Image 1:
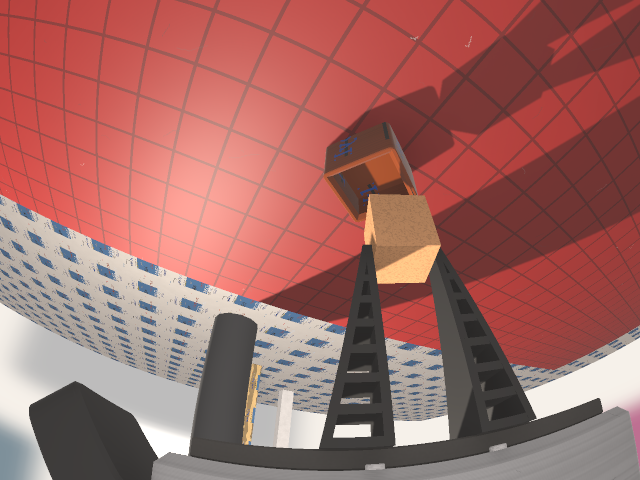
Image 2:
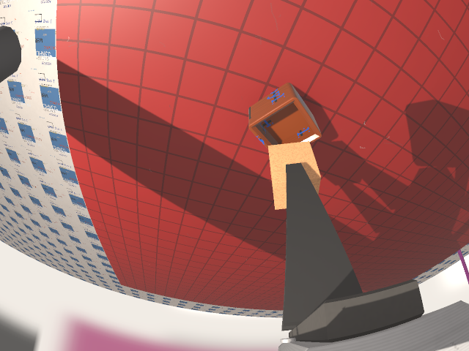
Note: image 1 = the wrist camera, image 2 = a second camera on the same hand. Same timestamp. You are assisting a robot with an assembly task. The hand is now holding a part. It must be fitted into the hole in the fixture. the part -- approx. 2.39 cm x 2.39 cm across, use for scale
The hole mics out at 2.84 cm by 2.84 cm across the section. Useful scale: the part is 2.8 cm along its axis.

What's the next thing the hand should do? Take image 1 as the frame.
Swing the part's back end 3 degrees left, pivoting on its leading end. Turn it 30 degrees counterclockwise, as seen from its back end. Move the part 8 mm left and 3 mm closer to the camera. Then push it straight in.
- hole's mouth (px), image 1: (373, 188)
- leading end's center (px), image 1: (393, 215)
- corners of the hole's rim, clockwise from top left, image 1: (332, 178), (389, 155), (410, 199), (359, 217)
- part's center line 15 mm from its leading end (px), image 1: (398, 240)
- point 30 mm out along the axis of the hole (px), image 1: (377, 236)
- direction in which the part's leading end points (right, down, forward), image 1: [0.02, -0.74, 0.67]
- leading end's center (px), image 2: (289, 158)
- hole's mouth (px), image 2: (286, 131)
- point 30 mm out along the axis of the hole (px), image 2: (293, 163)
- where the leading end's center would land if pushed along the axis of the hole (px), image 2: (285, 141)
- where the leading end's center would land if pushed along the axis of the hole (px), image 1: (389, 191)
